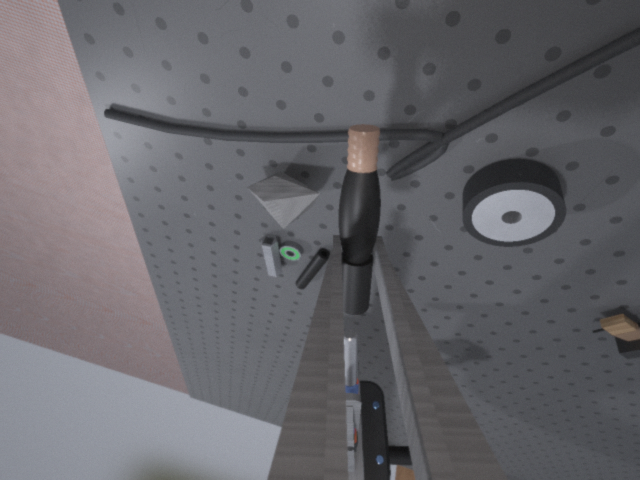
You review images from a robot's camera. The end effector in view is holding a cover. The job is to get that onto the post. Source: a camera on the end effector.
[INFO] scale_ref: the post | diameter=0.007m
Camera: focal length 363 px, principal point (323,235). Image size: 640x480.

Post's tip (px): (349,333)
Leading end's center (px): (353,305)
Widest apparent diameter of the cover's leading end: 30 px
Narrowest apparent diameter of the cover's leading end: 21 px
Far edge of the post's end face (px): (349,328)
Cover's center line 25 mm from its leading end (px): (356,254)
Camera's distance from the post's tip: 16.4 cm
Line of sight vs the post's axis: 43°
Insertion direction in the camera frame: [0.04, 0.85, 0.52]
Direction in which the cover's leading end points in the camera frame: [0.00, 0.85, 0.52]
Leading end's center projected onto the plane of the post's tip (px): (353,333)
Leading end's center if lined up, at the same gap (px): (349,305)
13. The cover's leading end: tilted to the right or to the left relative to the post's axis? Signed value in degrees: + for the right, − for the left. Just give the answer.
-2
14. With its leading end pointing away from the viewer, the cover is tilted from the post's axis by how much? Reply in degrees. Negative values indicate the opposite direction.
0
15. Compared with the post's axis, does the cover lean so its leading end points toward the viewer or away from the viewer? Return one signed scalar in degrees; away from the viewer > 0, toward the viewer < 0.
0
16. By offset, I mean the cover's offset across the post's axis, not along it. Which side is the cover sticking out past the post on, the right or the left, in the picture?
right
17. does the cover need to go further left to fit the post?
yes
